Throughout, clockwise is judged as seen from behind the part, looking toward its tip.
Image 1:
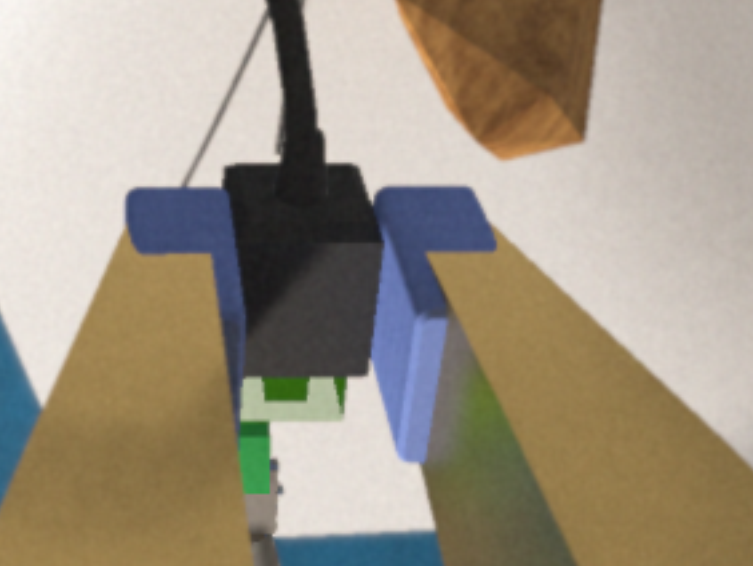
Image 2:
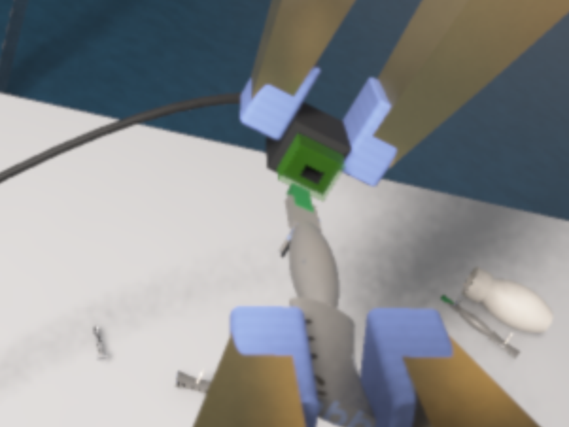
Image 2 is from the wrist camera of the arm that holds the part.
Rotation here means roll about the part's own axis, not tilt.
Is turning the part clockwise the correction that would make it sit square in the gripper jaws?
no

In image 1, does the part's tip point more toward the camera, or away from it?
toward

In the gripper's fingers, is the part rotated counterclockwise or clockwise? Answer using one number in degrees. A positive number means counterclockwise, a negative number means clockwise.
-25
